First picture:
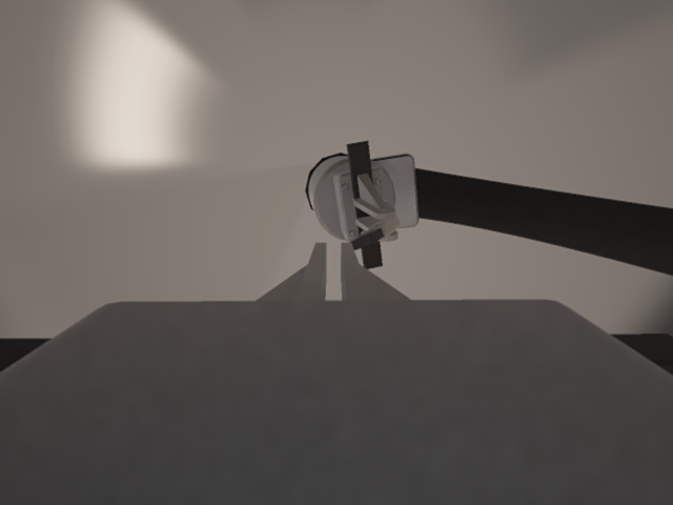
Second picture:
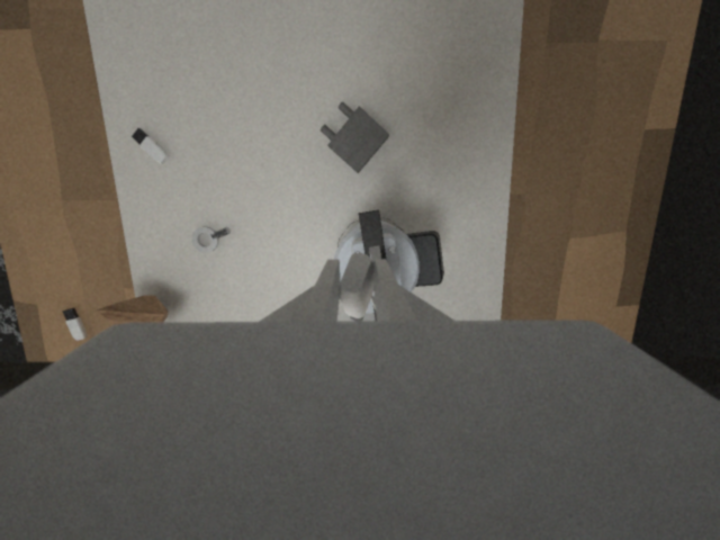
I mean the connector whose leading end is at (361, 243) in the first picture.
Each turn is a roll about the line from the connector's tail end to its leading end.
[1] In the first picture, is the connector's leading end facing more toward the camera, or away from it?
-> toward
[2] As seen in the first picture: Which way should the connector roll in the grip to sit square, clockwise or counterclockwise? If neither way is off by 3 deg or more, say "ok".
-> clockwise
